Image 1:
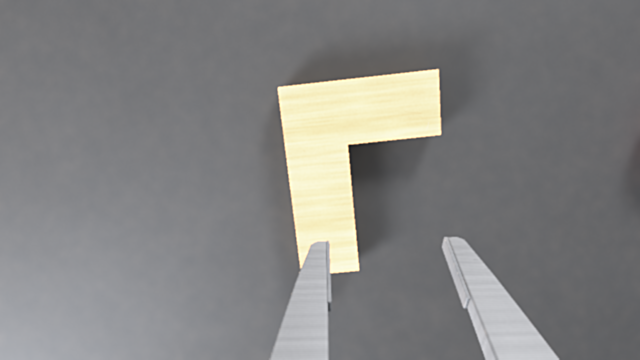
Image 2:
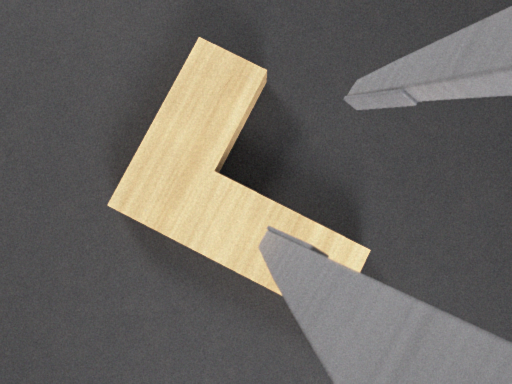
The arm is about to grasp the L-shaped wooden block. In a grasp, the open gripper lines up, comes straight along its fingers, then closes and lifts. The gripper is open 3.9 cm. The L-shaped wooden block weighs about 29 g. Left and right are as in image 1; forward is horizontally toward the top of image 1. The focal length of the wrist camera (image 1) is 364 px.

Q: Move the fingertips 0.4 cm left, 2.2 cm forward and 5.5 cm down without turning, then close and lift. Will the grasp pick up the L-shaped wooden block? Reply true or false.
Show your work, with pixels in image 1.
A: Open fingertips: (320, 158) and (401, 156)
Their height above the table: 0.6 cm
Way in: a finger hits the L-shaped wooden block at (320, 173).
Answer: false
